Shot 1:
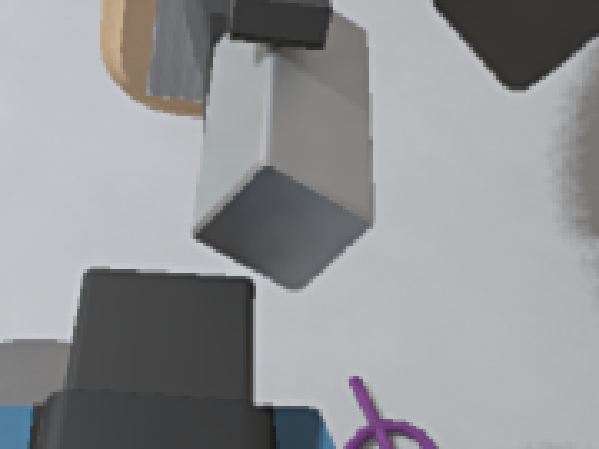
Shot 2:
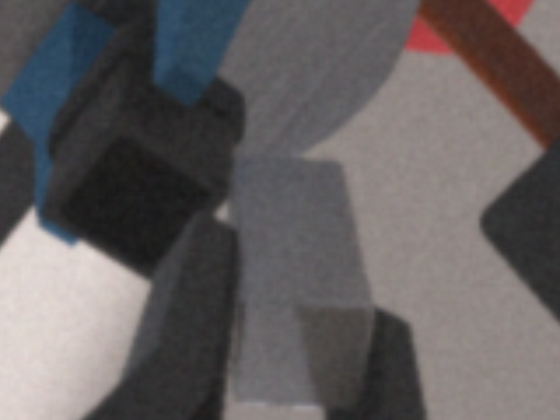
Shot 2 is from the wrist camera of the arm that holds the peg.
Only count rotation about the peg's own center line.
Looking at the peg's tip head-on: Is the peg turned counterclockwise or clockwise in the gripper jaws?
clockwise
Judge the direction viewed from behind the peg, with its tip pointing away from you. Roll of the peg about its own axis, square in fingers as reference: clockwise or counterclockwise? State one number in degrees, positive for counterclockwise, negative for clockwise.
26.9
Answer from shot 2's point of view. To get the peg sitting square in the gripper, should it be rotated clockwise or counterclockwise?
clockwise
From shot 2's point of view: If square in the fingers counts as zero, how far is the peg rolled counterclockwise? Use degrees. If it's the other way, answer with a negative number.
26.9
